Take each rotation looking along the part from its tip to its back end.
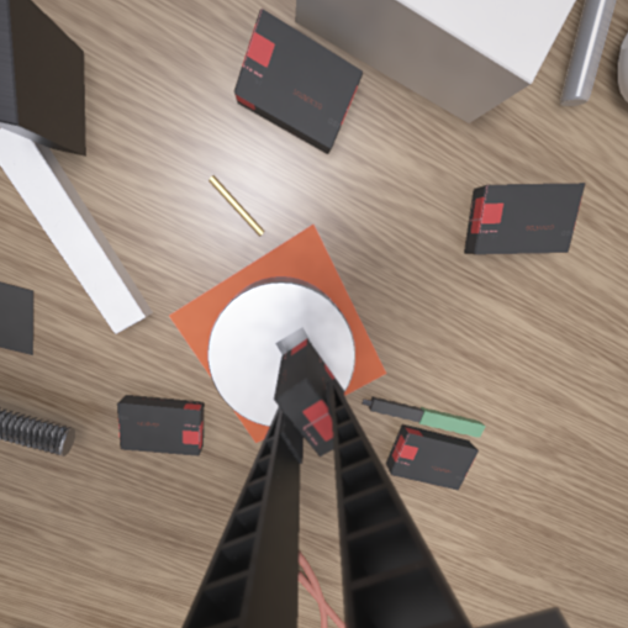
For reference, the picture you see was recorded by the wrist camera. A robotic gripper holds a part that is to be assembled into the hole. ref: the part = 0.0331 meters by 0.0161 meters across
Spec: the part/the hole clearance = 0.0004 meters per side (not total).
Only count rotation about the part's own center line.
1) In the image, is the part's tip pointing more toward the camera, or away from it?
Away
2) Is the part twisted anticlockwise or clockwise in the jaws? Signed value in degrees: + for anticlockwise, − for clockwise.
-8
